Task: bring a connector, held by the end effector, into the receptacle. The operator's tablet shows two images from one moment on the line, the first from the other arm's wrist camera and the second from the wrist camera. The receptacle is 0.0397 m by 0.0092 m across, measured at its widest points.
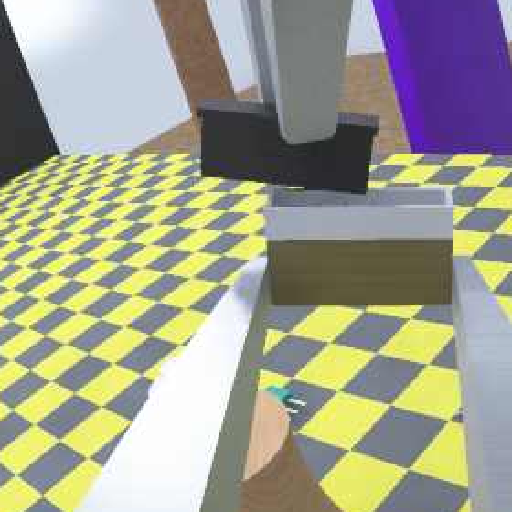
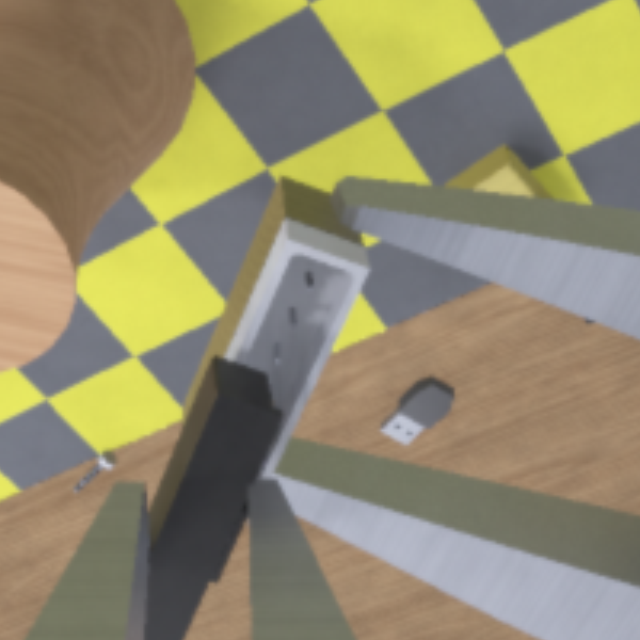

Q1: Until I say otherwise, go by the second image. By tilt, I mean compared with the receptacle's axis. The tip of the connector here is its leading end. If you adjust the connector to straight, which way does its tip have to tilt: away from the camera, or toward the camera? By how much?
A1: Toward the camera, 7 degrees
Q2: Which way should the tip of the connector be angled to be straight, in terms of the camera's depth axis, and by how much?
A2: Toward the camera, 7°
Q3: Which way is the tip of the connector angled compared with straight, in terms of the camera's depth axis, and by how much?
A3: Away from the camera, 7°
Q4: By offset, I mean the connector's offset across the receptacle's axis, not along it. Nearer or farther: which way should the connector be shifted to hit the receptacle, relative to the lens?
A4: Nearer
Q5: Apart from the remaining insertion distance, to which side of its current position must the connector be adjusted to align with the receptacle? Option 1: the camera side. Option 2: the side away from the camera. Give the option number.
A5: 1
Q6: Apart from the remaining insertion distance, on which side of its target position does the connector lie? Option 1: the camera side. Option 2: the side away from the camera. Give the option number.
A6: 2
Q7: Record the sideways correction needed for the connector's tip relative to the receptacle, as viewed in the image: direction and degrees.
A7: Right, 3°
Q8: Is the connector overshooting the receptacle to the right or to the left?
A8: left
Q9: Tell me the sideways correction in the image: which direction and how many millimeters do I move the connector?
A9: Right, 11.2 mm
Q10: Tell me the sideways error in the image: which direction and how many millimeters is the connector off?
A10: Left, 11.2 mm
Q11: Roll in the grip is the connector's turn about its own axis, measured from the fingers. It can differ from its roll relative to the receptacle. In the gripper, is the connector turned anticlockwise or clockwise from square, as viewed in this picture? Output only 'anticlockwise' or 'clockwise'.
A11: clockwise
